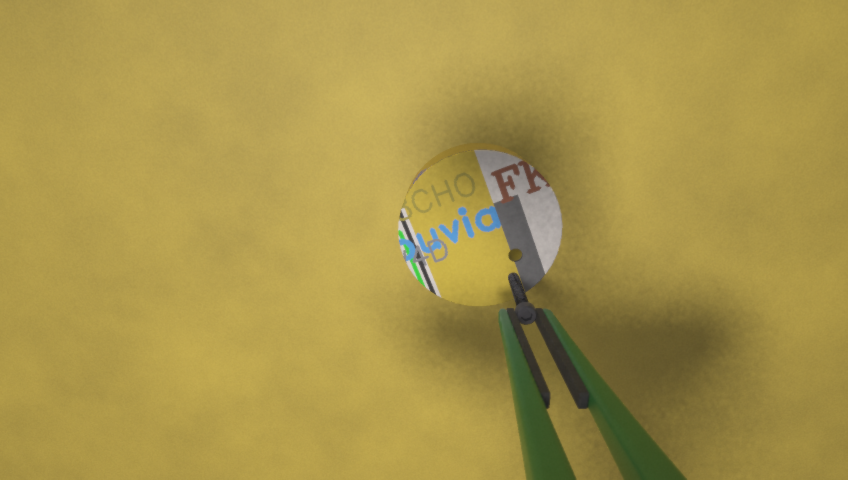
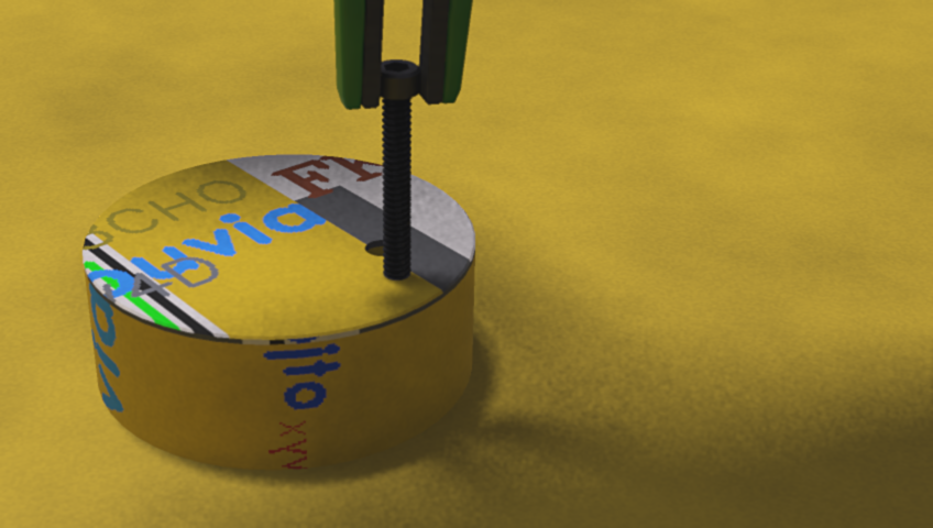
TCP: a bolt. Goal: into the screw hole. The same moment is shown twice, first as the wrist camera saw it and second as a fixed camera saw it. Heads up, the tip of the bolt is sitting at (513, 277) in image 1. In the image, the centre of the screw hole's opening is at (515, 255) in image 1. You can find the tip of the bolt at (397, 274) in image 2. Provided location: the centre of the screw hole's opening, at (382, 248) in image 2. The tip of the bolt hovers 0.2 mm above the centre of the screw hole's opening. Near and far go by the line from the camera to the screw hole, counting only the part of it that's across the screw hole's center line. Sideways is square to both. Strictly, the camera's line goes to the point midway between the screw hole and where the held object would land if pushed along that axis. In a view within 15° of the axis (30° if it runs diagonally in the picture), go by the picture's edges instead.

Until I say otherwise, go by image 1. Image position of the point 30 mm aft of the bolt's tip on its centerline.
(526, 315)

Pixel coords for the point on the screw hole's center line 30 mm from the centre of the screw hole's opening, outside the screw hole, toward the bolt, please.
(529, 289)

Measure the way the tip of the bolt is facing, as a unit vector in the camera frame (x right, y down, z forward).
[0.05, -0.30, 0.95]

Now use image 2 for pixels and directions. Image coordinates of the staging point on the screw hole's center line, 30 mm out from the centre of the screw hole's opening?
(380, 50)

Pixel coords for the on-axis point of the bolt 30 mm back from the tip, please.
(396, 71)

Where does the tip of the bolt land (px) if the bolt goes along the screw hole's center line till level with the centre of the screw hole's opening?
(397, 275)

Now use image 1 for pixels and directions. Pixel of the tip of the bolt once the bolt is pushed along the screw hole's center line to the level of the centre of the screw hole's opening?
(513, 277)

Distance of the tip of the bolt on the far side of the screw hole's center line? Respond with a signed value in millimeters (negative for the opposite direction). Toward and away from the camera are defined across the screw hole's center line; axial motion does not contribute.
7.5

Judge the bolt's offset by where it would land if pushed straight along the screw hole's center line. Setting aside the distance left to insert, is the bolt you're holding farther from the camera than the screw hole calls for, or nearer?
Farther

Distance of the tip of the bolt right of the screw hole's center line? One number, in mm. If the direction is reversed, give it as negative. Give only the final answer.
-3.4

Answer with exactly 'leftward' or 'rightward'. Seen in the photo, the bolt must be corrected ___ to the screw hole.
rightward

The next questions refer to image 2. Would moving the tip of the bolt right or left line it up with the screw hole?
Left

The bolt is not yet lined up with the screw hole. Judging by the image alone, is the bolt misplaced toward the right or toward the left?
Toward the right
